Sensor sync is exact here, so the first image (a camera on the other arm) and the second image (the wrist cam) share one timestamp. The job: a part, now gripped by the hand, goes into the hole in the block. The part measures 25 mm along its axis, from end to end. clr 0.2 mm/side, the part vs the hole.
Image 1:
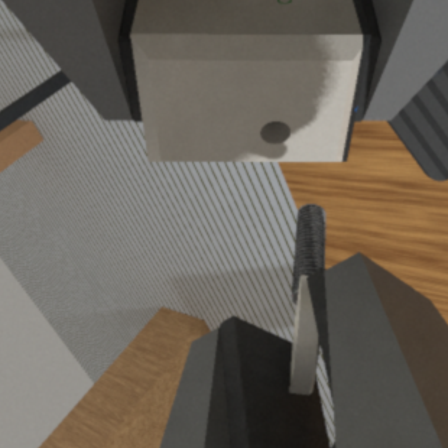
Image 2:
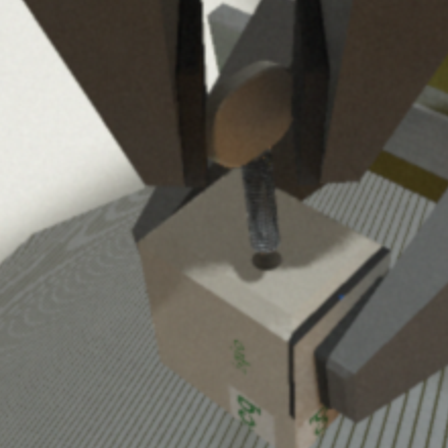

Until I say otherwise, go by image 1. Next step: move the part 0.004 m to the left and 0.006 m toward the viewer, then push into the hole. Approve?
No. Tilt the part's back end 7° to the right and 5° away from the viewer, pivoting on its tip. Then make that move, and push it straight in.
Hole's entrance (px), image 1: (275, 132)
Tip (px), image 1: (311, 212)
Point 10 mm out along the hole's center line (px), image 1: (279, 183)
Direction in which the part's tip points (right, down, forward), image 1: [0.13, -0.64, 0.76]
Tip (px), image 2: (265, 244)
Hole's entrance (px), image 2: (266, 259)
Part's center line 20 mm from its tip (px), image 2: (250, 110)
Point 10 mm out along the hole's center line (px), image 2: (264, 209)
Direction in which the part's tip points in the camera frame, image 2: [0.12, 0.80, 0.59]
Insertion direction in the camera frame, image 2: [0.06, 0.71, 0.70]
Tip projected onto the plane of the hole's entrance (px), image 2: (267, 297)
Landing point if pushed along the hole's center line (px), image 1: (305, 159)
